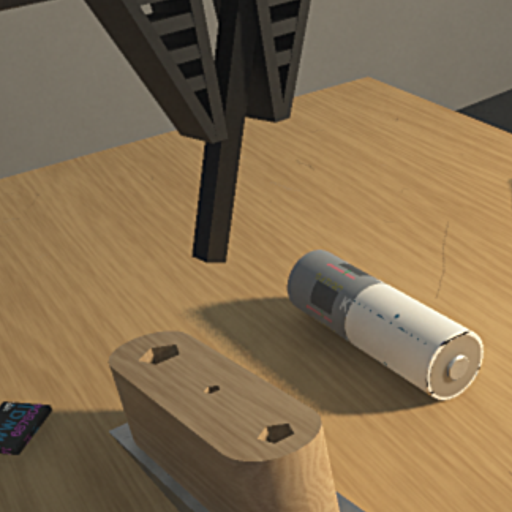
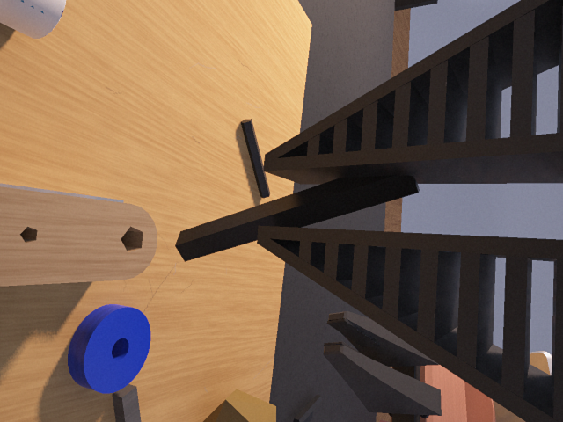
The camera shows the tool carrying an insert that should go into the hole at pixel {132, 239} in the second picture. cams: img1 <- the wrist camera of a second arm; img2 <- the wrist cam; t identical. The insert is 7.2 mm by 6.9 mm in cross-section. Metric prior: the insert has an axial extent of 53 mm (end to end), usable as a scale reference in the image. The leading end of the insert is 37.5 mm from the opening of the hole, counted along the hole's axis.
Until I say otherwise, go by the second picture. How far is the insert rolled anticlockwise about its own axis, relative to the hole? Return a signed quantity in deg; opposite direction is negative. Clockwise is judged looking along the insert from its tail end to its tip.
-1.1

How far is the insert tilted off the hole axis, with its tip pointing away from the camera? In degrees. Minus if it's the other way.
-7.1

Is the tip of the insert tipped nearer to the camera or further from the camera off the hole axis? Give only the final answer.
Nearer

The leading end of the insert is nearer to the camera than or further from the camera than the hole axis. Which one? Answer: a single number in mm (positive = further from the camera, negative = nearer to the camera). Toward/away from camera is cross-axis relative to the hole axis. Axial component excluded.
-12.7

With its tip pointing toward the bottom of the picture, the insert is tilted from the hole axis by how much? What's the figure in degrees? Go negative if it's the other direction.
18.7
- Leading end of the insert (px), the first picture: (209, 258)
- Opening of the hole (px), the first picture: (276, 433)
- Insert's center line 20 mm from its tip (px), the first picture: (221, 160)
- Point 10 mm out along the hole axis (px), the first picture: (267, 392)
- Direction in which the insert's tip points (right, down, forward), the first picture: [-0.16, 0.89, 0.43]
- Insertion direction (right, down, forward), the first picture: [0.18, 0.85, 0.49]
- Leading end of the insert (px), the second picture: (185, 246)
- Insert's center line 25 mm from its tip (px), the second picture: (280, 217)
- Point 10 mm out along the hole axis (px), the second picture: (153, 241)
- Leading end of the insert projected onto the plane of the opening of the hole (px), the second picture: (94, 237)
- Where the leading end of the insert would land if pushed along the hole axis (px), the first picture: (247, 413)
